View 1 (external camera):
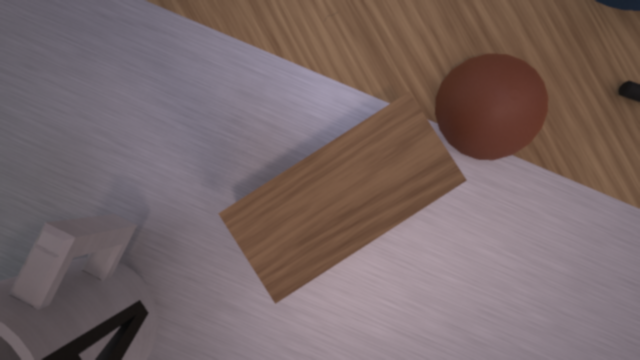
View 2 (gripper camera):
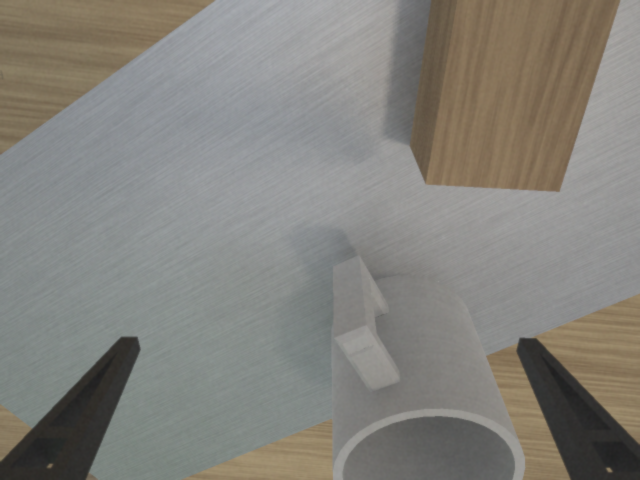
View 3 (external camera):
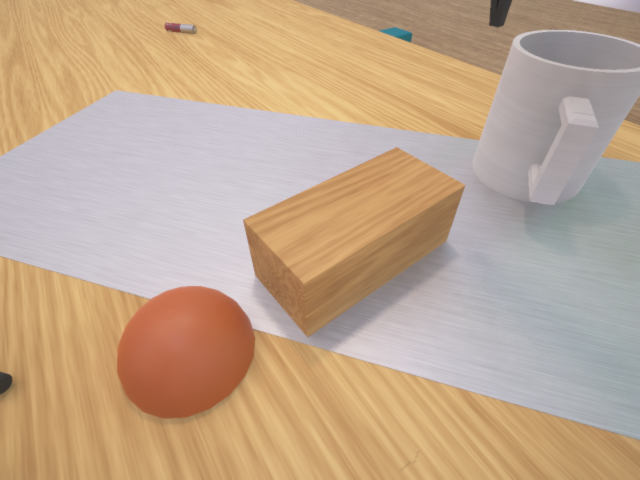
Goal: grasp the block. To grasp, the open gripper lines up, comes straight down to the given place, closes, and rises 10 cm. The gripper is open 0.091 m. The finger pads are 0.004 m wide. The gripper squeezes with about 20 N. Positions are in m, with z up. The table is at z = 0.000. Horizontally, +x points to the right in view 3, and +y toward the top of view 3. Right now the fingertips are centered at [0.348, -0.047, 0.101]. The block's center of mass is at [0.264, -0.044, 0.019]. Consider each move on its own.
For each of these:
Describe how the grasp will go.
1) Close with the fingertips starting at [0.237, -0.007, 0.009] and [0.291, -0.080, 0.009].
It's held firmly, and lifts cleanly.
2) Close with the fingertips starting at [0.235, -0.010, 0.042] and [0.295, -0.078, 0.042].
The fingers miss it, and close on air.
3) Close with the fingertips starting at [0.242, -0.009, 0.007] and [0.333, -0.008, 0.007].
It slips out as the fingers close.
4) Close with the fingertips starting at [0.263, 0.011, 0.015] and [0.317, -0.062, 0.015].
It's held firmly, and lifts cleanly.
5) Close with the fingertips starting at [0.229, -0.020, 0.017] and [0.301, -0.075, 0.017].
It's held firmly, and lifts cleanly.
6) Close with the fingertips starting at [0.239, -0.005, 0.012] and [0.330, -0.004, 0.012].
It slips out as the fingers close.
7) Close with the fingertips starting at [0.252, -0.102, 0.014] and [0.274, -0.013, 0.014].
A finger hits the block on the way in.
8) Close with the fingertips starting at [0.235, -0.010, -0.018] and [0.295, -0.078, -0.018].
A finger hits the table on the way in.
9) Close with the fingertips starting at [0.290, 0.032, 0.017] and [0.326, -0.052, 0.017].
It slips out as the fingers close.
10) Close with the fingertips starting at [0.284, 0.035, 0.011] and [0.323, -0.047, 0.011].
It slips out as the fingers close.
